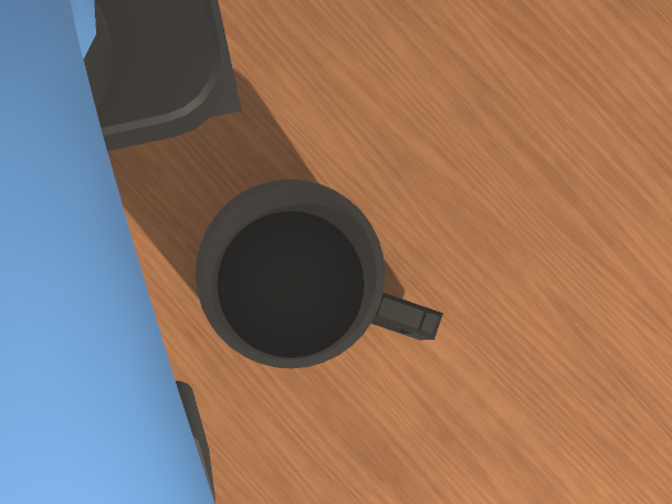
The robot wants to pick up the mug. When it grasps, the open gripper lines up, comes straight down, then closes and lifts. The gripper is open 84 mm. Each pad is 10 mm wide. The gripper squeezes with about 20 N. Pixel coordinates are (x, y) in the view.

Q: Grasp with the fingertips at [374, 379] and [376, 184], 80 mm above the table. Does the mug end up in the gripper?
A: No.
